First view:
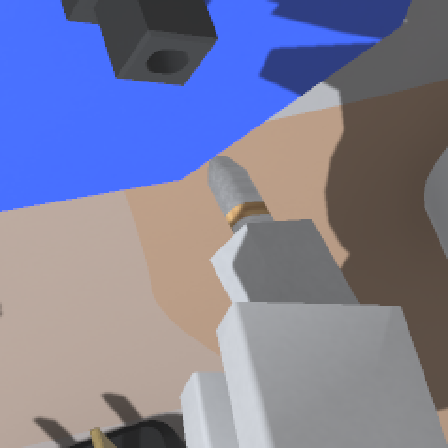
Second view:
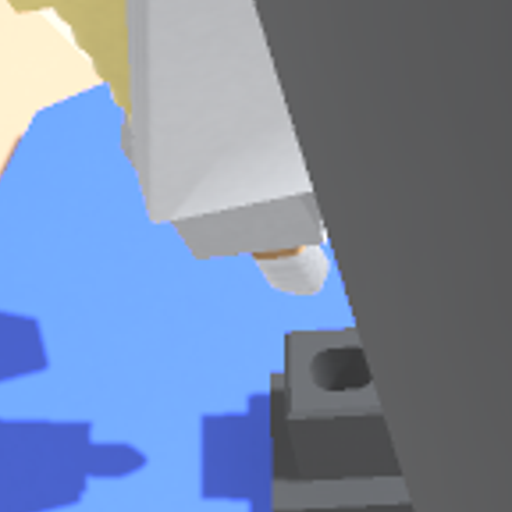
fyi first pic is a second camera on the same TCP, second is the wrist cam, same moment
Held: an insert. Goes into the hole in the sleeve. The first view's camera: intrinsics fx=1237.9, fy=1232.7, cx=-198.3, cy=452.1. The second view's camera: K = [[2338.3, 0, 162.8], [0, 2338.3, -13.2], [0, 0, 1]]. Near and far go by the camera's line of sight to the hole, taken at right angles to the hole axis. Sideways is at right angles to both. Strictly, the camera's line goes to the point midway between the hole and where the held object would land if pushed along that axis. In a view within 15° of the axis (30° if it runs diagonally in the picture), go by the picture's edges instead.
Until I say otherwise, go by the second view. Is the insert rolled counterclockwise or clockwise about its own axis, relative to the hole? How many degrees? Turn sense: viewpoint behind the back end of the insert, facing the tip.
clockwise, 3 deg
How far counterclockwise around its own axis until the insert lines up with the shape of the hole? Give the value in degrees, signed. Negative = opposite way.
3
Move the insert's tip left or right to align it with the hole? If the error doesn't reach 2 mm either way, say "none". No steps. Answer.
none
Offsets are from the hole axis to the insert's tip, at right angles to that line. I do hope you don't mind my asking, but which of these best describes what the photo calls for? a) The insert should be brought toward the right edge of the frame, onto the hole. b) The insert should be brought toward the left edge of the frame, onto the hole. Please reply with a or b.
a
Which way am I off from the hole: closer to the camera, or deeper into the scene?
Closer to the camera.
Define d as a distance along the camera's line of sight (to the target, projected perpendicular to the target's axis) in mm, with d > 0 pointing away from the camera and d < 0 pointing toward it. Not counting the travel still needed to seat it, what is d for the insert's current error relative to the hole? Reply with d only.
-1
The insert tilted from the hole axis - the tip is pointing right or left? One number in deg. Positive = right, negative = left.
11
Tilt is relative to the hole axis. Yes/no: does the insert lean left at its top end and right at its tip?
yes
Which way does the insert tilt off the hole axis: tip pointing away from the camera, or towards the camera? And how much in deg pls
towards, 2 deg
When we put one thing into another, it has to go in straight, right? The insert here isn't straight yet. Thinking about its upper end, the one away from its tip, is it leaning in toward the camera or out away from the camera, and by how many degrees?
Out away from the camera, 2 degrees.
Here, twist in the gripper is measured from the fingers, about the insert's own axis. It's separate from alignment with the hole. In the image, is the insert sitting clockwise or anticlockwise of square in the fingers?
clockwise
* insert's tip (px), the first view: (217, 159)
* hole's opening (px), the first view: (167, 61)
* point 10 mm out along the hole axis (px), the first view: (195, 142)
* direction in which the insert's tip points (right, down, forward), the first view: [-0.30, -0.88, 0.37]
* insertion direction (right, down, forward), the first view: [-0.12, -0.89, 0.45]
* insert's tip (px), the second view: (307, 286)
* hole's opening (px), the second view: (342, 368)
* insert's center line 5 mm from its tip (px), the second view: (282, 245)
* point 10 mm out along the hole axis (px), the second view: (327, 294)
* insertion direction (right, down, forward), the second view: [0.15, 0.58, 0.80]
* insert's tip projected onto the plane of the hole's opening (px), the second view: (328, 382)
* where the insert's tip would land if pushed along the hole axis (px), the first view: (181, 56)
